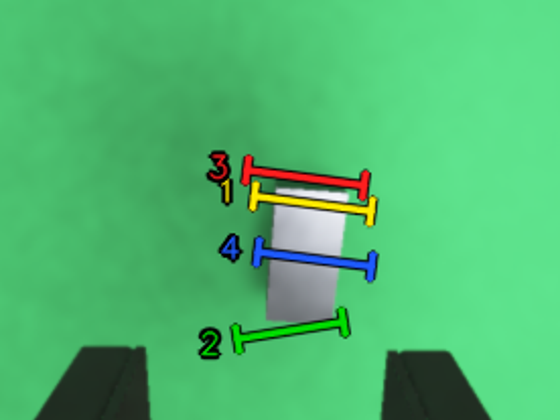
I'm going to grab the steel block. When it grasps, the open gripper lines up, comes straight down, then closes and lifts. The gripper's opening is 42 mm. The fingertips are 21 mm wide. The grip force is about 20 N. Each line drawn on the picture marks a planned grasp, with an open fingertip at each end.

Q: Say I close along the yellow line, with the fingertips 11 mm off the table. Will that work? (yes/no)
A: yes
